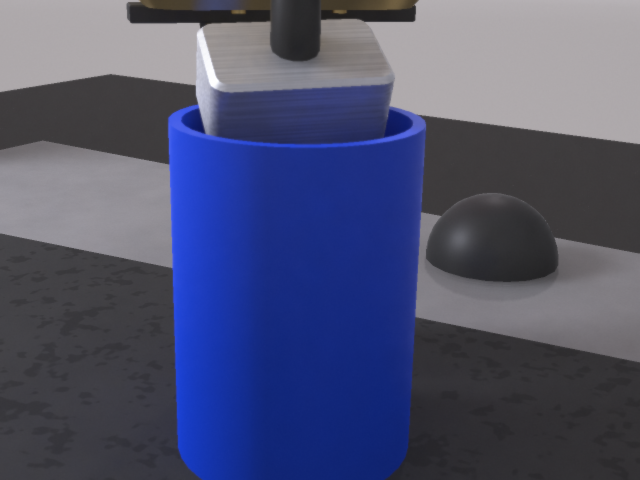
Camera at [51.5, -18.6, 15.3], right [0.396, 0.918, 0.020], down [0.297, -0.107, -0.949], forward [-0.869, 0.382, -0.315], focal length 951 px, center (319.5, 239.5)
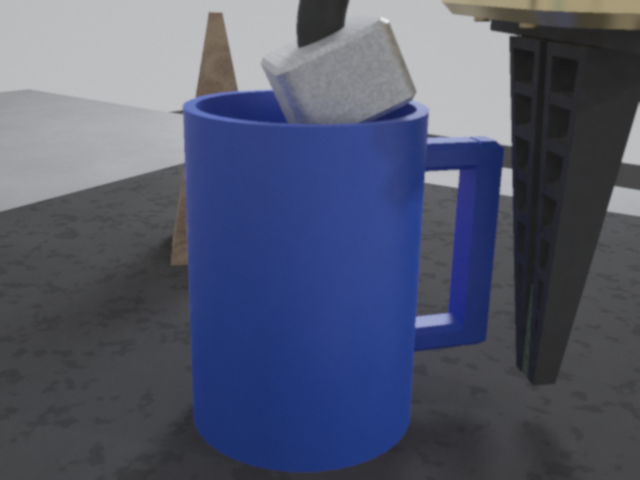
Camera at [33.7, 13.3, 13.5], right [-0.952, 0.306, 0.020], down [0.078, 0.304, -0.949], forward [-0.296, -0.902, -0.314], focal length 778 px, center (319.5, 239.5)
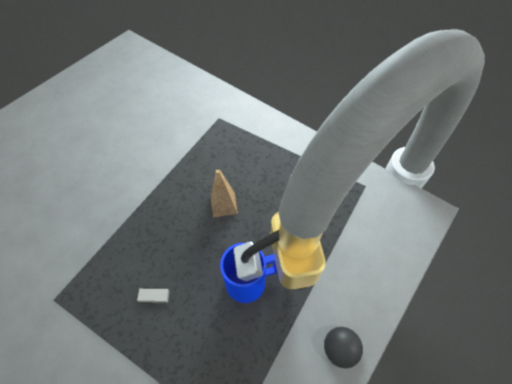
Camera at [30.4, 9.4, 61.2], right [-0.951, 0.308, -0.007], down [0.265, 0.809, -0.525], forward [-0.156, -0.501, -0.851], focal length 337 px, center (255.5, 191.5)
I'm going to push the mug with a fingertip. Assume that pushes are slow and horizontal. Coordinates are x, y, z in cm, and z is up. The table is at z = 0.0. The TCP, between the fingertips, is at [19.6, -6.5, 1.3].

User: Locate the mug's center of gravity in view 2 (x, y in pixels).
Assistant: [323, 282]
